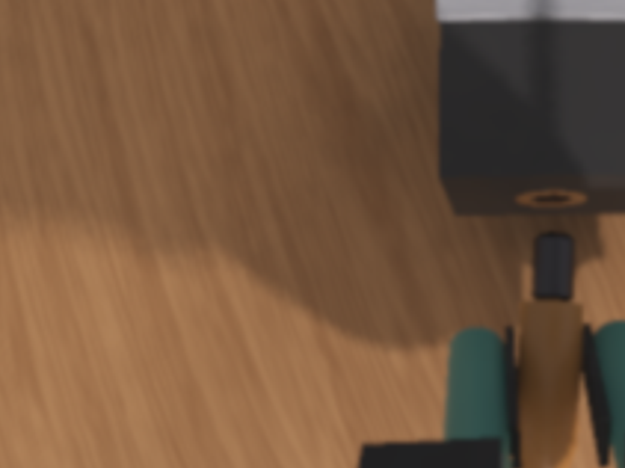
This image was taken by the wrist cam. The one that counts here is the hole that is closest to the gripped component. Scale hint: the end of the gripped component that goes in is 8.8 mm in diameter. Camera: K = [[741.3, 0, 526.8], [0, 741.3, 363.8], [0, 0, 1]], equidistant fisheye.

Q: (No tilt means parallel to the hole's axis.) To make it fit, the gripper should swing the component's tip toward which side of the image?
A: Left
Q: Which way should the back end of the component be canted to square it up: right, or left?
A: It should be canted right.
